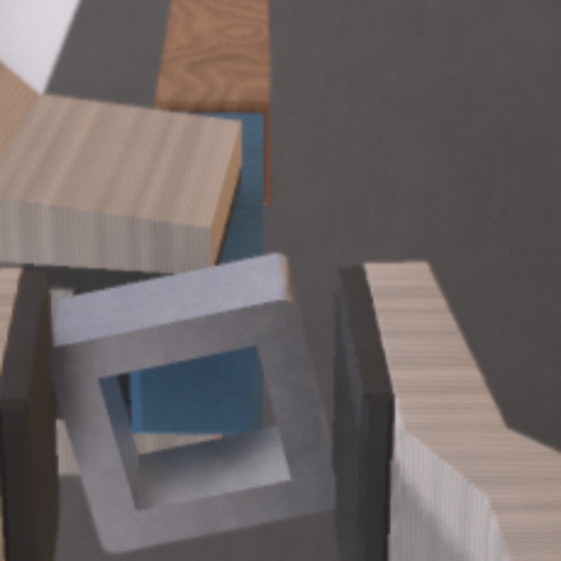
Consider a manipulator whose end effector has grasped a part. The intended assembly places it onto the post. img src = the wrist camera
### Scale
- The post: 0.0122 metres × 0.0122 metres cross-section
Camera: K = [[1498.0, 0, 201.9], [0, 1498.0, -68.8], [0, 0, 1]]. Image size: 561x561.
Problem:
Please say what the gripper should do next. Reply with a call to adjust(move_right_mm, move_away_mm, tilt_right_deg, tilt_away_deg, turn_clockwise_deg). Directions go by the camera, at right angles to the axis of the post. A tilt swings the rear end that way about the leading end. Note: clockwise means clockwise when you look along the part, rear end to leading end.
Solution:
adjust(0.2, 5.0, -3, 0, 12)
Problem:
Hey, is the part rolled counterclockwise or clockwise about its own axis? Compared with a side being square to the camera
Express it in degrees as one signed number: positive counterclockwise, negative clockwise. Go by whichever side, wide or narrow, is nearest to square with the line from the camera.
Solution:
12
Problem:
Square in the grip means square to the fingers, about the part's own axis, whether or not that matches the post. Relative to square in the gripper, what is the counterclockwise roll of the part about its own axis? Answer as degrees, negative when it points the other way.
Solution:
12
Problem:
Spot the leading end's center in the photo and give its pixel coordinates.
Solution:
(194, 376)
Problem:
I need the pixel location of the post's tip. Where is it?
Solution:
(196, 385)
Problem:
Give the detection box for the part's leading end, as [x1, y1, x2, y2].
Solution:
[50, 249, 333, 496]
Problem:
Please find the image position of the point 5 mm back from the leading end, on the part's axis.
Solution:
(195, 411)
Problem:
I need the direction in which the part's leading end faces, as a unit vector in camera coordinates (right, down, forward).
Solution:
[-0.01, -0.30, 0.95]
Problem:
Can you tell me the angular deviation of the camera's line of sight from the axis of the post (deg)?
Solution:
35
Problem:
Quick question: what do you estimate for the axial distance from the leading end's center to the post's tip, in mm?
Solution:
5.9
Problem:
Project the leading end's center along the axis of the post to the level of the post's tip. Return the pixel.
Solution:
(197, 337)
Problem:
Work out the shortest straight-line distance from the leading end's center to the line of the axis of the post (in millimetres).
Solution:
5.0
